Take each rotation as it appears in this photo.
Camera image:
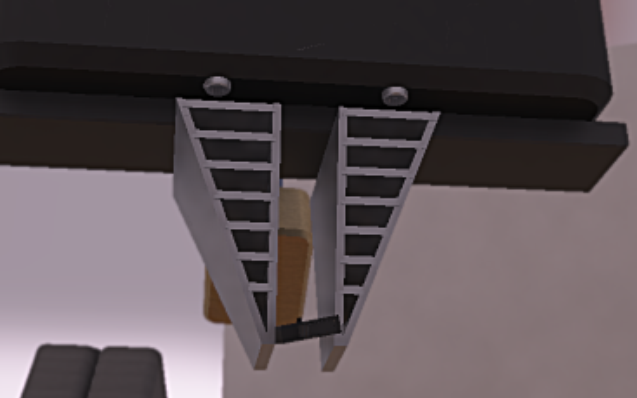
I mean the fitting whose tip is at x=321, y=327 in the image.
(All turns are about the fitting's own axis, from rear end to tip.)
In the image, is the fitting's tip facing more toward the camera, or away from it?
Toward

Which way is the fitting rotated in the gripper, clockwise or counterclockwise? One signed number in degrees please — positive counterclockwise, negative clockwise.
12
